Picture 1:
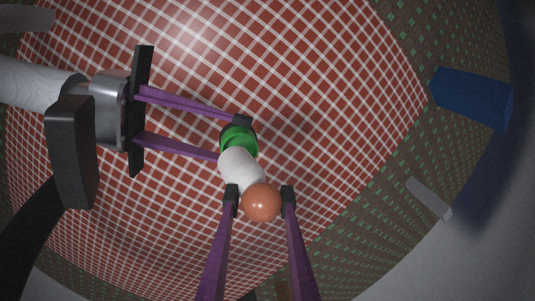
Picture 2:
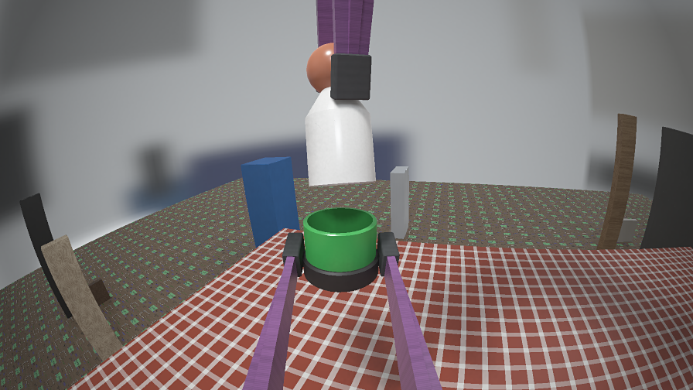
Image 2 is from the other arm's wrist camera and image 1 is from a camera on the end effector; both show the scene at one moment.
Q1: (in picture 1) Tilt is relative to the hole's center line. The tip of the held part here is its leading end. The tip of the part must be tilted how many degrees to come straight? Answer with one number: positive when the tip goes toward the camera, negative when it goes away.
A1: -2°

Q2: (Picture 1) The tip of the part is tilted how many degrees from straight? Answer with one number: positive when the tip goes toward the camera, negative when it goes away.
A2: +2°

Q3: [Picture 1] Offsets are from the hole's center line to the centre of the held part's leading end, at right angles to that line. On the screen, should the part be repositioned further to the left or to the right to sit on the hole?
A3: It should be repositioned further to the right.

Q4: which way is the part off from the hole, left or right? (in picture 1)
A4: left

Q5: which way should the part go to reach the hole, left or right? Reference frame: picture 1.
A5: right

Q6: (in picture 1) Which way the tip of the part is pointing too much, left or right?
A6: It points too much to the left.

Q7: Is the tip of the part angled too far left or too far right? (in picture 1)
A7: Too far left
